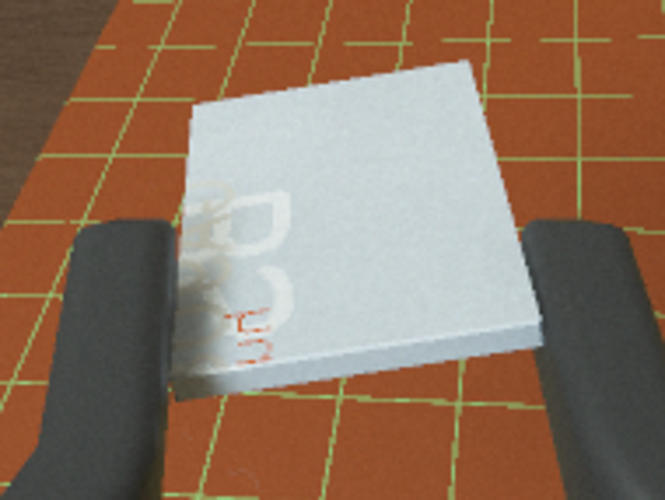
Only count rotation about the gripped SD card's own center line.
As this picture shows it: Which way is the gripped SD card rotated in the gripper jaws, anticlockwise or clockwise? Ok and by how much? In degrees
10° anticlockwise
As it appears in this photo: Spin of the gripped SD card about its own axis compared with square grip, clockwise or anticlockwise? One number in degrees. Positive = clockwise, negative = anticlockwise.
-10
